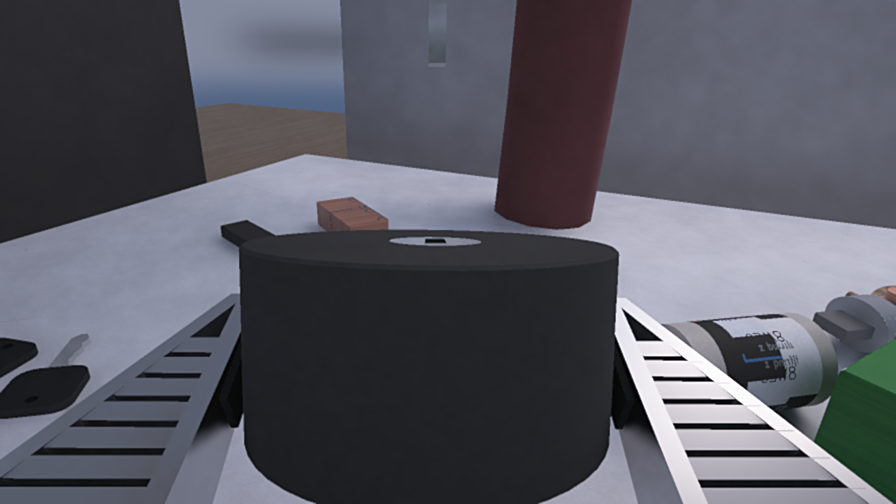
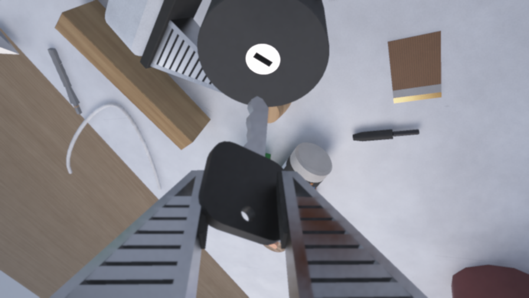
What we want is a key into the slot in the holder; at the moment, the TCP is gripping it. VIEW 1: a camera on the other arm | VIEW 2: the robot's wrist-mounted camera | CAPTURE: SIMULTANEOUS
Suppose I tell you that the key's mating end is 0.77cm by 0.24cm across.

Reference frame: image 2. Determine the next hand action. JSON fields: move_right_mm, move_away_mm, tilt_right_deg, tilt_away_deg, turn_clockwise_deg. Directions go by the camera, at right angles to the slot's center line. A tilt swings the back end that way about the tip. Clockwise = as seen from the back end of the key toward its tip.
{"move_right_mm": 0.0, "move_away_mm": 0.2, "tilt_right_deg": 0, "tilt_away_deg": 0, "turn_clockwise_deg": 0}
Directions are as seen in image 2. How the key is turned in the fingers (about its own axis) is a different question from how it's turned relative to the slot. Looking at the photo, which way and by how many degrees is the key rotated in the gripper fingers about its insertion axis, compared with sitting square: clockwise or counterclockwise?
clockwise, 30°
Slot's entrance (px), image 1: [435, 241]
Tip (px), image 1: [436, 64]
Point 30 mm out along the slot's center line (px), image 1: [438, 32]
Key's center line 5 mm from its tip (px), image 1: [437, 28]
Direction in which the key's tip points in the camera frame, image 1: [-0.01, 0.99, 0.10]
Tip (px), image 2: [258, 99]
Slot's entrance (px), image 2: [262, 59]
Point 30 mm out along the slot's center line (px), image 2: [256, 108]
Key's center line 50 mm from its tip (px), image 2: [243, 232]
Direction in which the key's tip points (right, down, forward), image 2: [0.06, -0.75, 0.66]
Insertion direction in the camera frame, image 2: [0.07, -0.75, 0.66]
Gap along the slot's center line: 25 mm
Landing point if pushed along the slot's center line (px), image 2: [263, 59]
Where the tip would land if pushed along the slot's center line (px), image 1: [434, 241]
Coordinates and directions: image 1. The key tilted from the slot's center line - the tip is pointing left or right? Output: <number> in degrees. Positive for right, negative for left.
0
